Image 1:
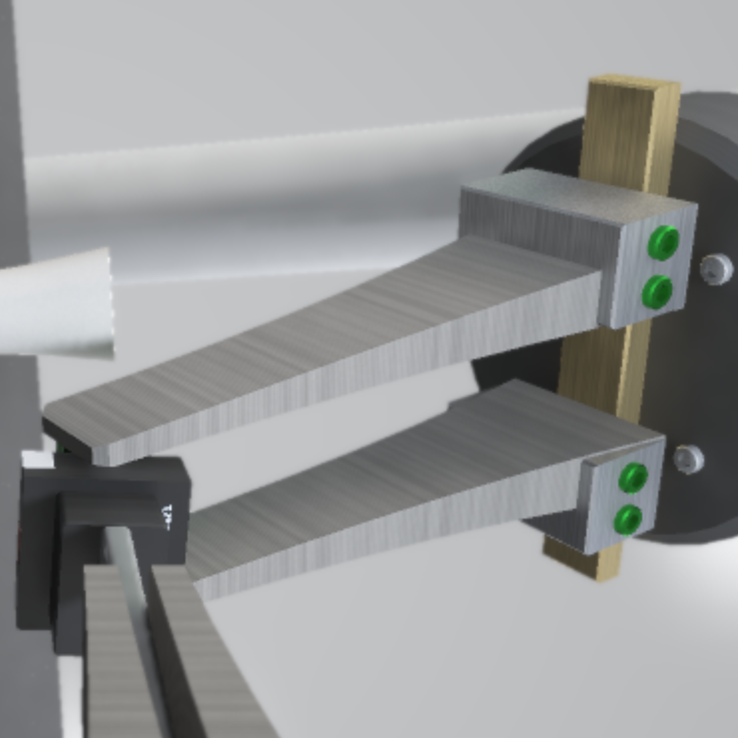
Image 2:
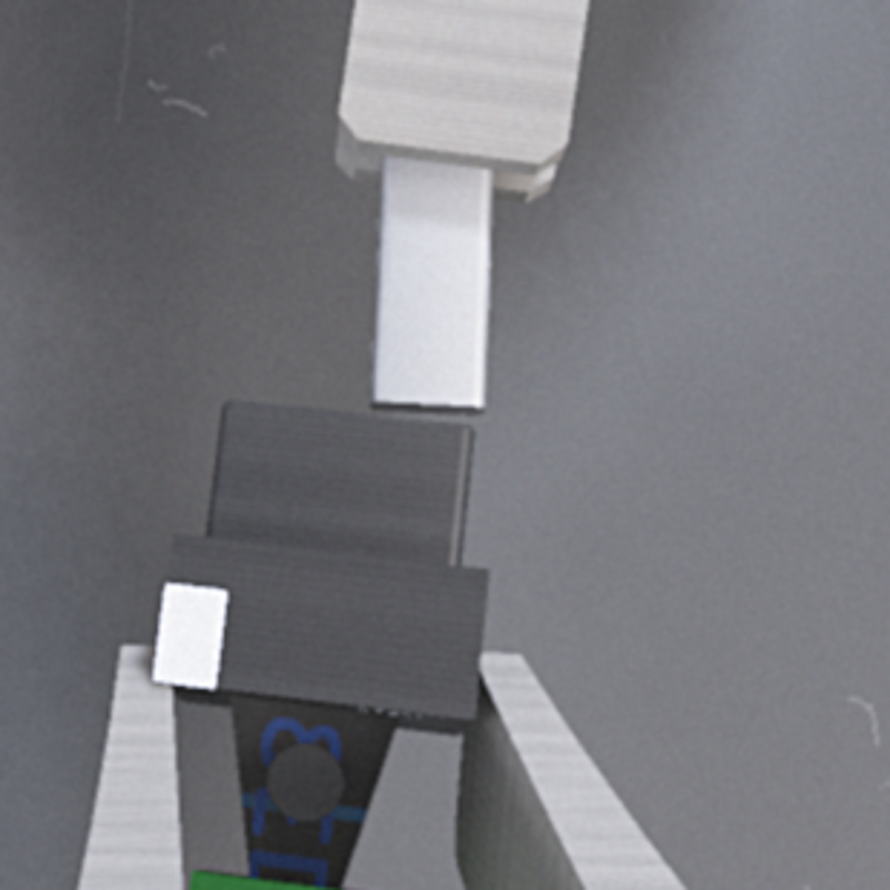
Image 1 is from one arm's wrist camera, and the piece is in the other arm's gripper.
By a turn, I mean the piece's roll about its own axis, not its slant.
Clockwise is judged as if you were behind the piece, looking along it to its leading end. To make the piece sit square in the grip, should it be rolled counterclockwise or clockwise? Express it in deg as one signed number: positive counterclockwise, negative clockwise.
-7

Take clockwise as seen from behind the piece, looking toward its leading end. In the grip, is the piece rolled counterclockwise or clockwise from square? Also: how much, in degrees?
Counterclockwise, 7°

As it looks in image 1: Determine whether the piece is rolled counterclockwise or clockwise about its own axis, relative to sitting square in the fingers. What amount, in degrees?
Clockwise, 7°

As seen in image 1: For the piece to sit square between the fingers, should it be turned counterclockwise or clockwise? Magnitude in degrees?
Counterclockwise, 7°
